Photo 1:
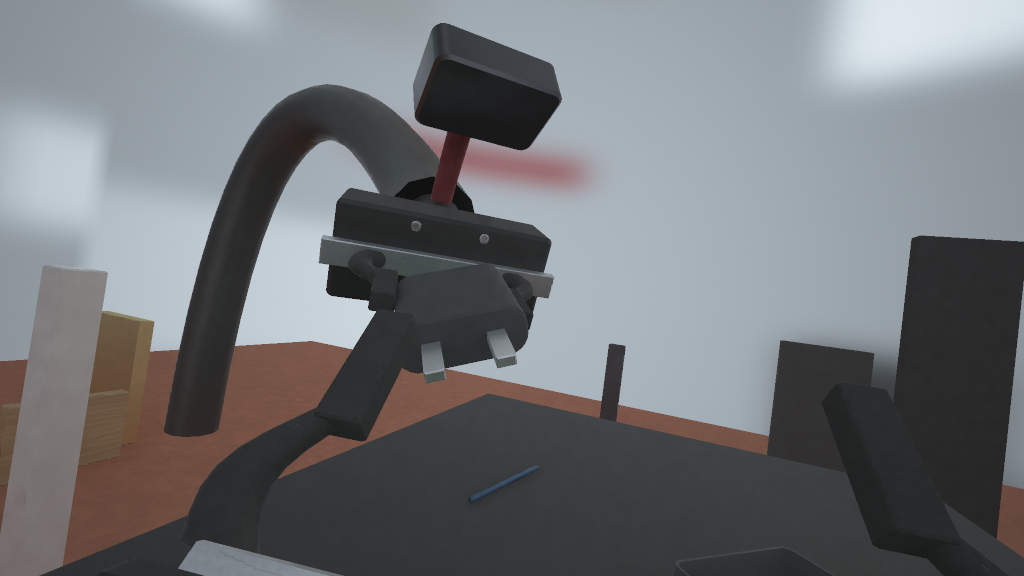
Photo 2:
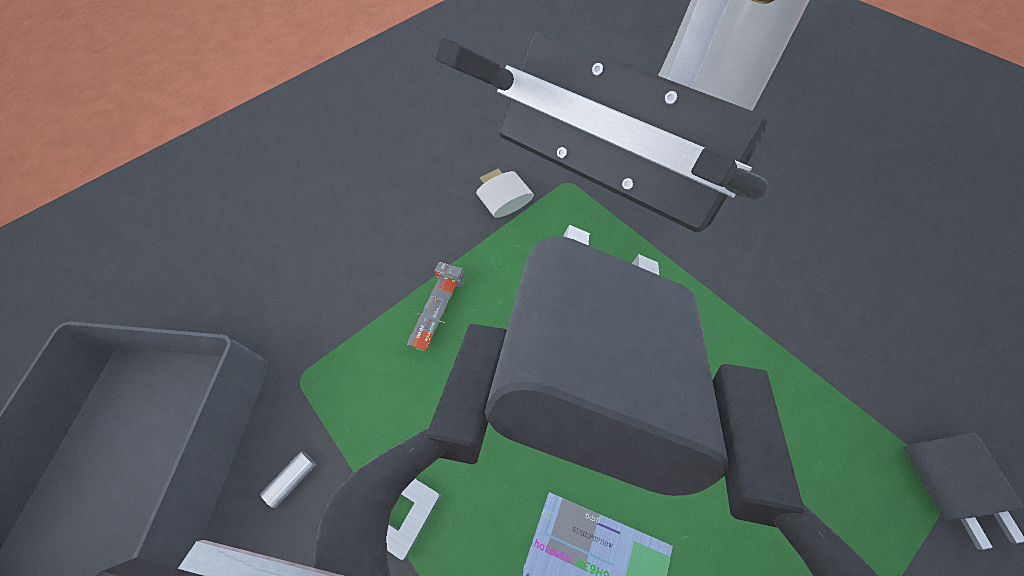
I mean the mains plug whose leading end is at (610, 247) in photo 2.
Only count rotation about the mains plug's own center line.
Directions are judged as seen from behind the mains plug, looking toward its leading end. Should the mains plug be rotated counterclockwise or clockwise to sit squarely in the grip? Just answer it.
counterclockwise
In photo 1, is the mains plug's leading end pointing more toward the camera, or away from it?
toward
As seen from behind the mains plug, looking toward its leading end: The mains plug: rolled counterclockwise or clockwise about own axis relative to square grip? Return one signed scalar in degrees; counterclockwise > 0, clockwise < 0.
-20
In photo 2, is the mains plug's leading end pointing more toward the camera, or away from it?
away
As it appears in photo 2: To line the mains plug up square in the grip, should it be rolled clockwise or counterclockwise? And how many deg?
counterclockwise, 20 degrees
